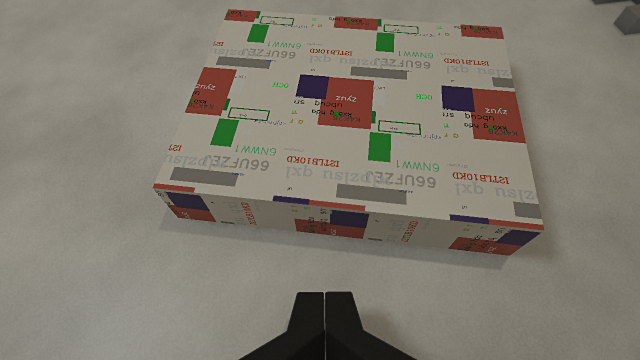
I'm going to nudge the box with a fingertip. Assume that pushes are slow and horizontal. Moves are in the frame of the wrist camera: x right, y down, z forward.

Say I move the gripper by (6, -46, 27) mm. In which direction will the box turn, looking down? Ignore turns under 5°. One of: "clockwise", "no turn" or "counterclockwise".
no turn
